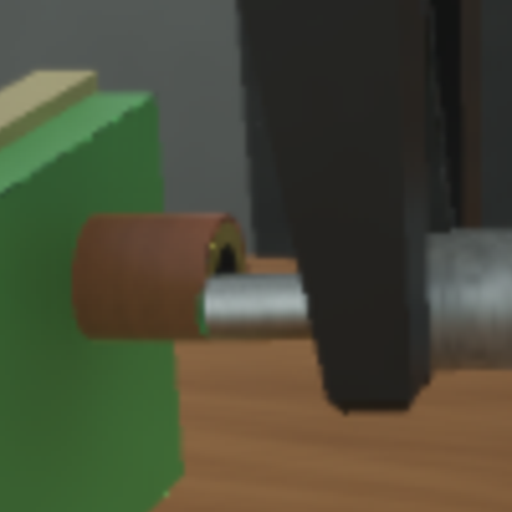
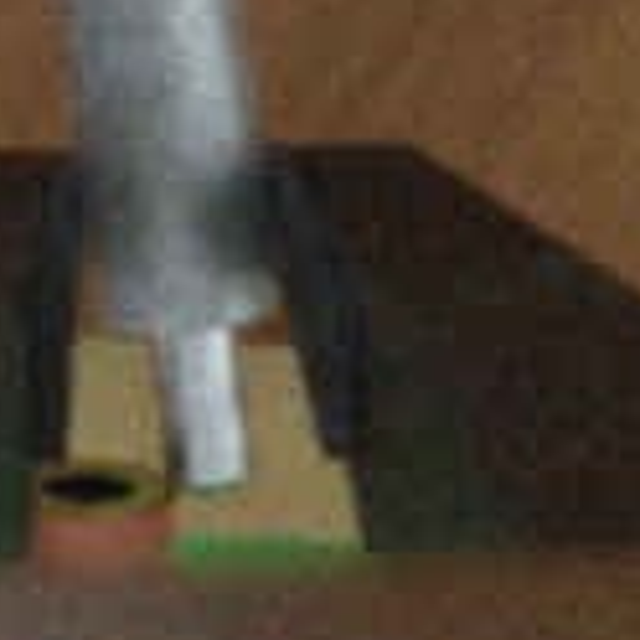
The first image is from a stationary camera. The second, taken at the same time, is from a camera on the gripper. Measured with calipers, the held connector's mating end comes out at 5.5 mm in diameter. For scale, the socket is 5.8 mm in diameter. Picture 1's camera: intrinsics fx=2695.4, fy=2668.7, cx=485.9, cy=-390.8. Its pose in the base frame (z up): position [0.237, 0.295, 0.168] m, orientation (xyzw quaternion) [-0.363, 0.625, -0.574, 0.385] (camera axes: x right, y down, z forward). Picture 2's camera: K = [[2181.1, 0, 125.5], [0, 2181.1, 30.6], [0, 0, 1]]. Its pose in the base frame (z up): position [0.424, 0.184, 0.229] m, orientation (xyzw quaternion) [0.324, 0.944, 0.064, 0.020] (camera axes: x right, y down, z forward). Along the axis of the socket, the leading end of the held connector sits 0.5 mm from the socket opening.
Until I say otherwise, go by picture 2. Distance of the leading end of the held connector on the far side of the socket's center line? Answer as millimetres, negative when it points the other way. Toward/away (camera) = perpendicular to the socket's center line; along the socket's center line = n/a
1
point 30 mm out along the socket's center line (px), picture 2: (107, 0)
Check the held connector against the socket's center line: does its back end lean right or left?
left
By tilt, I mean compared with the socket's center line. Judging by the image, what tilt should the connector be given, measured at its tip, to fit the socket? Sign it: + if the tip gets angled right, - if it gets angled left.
-10°
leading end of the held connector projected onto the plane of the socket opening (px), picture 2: (211, 490)
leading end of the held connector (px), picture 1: (201, 309)
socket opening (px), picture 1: (226, 278)
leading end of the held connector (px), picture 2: (211, 483)
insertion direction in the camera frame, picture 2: [-0.04, 0.99, 0.13]
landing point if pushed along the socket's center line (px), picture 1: (196, 309)
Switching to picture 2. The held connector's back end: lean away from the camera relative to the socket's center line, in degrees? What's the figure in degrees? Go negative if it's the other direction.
0
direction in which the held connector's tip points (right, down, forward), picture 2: [0.13, 0.98, 0.12]
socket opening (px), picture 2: (88, 487)
